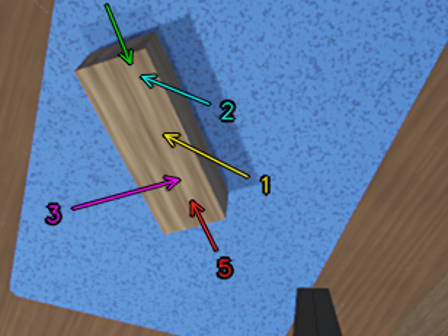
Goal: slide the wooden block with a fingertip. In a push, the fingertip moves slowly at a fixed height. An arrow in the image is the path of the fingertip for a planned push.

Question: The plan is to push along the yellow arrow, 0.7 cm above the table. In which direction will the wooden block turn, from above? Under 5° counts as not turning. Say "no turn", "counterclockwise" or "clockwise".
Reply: clockwise
